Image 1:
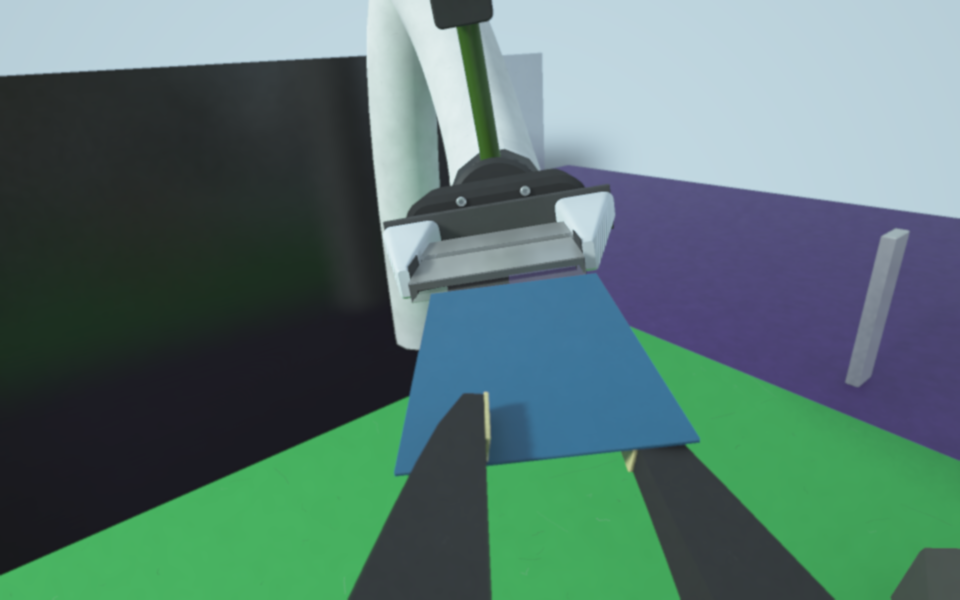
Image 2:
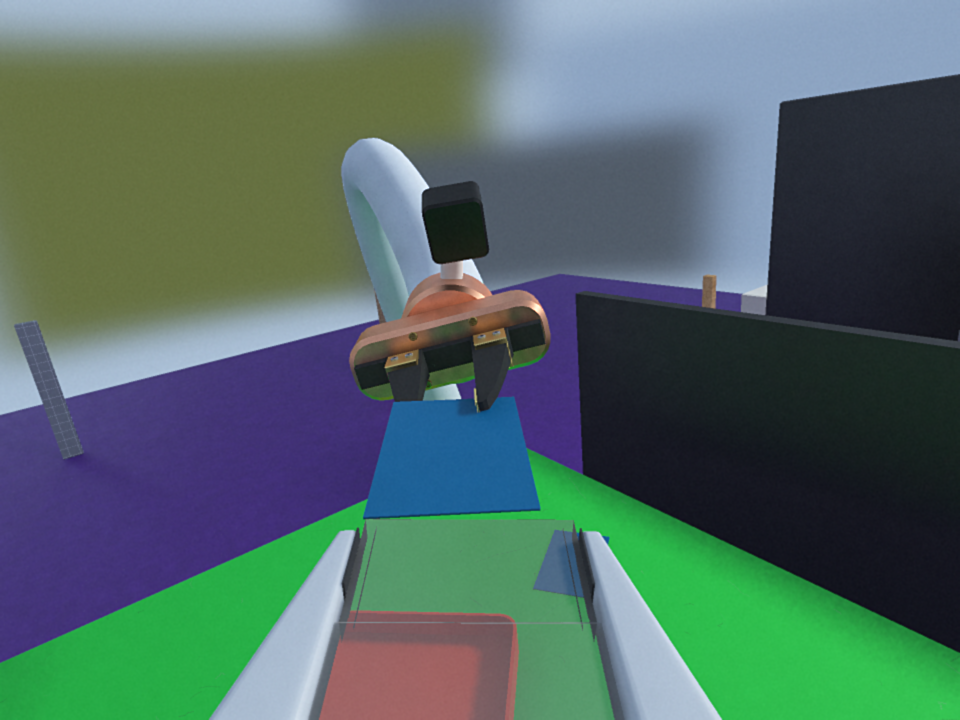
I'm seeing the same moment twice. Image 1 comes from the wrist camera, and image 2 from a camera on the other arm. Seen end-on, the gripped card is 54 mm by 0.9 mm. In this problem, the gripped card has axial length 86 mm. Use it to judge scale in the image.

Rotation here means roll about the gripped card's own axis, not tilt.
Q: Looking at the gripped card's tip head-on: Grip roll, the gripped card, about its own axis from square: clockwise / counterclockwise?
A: Clockwise
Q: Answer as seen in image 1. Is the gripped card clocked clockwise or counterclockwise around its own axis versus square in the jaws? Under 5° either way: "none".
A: Counterclockwise
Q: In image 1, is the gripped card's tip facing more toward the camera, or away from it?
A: Away
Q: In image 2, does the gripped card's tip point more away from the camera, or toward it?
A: Toward
